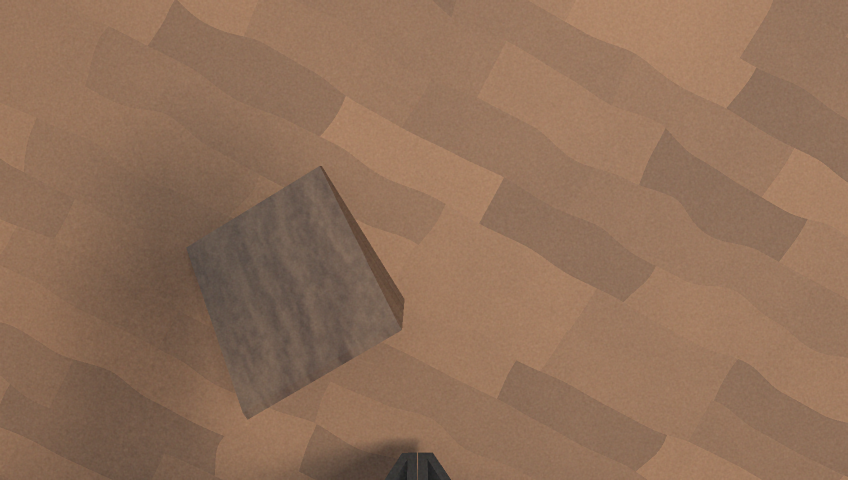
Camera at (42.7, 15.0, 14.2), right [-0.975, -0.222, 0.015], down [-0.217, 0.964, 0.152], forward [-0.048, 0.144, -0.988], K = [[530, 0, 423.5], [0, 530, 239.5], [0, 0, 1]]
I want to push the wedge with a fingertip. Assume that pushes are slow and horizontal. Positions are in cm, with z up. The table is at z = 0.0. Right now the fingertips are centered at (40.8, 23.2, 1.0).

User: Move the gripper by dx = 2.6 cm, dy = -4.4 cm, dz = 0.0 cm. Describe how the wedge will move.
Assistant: It slides, and turns counterclockwise by about 25° (seen from above).

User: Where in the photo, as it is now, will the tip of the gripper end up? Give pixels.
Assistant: (355, 298)

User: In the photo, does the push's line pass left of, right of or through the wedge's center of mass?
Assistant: Right of it
